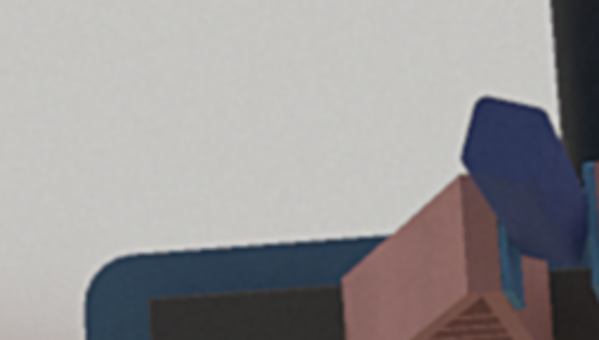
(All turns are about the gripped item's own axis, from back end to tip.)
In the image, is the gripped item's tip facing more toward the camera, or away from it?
Toward

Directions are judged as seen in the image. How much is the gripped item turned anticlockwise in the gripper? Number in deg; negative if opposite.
-18

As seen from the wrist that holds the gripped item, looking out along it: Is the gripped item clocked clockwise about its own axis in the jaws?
No

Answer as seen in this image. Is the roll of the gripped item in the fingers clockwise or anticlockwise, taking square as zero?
Clockwise

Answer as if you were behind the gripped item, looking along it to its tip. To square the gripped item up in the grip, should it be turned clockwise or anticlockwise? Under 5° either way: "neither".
Clockwise
